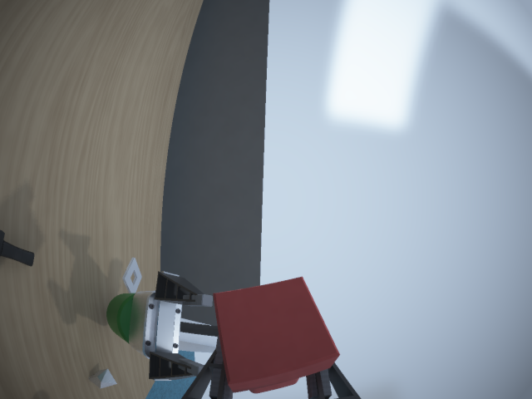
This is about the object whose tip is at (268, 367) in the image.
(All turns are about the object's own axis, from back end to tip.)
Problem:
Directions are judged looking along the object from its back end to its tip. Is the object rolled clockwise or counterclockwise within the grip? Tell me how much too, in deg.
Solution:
14.5° counterclockwise
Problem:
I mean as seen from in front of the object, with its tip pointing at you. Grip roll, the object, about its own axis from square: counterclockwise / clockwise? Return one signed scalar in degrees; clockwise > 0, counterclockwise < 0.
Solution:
14.5
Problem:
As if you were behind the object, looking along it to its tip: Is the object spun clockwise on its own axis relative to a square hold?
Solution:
no
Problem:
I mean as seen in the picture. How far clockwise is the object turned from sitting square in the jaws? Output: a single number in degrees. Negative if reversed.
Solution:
-14.5
